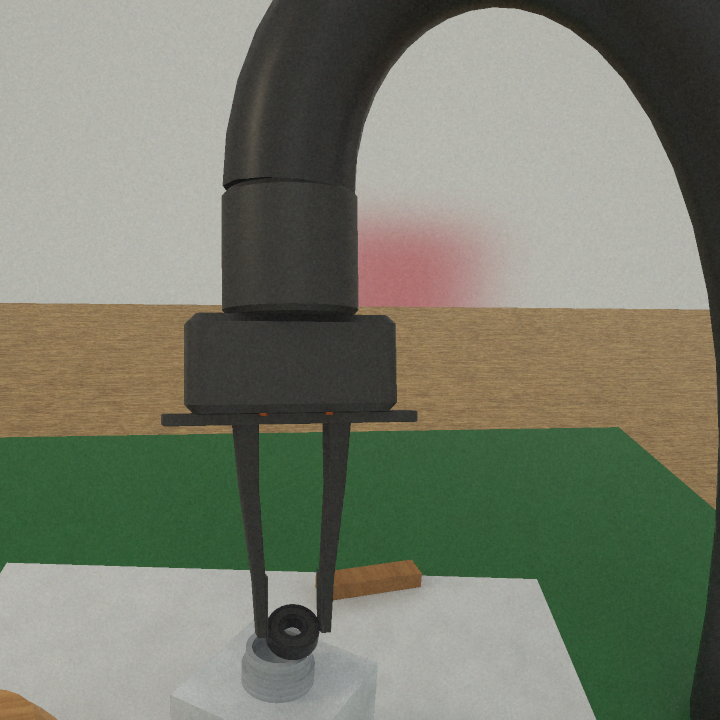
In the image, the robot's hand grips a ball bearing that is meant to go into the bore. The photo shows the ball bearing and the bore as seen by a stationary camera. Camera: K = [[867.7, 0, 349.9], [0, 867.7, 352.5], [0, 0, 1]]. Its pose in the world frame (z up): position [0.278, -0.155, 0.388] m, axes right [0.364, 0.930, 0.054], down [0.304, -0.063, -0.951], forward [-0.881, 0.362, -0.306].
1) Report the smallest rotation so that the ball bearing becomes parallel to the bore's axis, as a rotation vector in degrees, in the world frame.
[-4, -21, 0]

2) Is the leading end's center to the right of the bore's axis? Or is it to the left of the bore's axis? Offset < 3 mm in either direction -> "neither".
Right

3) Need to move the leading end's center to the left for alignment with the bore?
Yes

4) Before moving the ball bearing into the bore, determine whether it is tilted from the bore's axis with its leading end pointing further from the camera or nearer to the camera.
Further

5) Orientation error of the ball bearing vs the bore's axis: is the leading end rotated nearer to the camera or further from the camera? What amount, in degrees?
21° further

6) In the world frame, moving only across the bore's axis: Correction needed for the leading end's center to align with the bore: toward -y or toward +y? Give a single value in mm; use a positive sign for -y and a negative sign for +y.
+6

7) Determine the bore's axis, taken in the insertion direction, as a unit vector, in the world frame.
[0.00, 0.00, -1.00]

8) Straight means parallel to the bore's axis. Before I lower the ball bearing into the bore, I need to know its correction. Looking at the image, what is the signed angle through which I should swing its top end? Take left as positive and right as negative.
3°

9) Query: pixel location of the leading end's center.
(292, 636)

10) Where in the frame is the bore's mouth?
(278, 645)

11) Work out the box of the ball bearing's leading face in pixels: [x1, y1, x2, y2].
[265, 613, 318, 660]

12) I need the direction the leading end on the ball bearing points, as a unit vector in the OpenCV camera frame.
[-0.11, 0.78, 0.62]

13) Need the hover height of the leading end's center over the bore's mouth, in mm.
6

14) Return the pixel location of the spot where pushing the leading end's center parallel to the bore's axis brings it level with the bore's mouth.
(291, 646)

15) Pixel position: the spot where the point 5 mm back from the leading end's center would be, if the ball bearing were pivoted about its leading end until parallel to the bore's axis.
(292, 628)
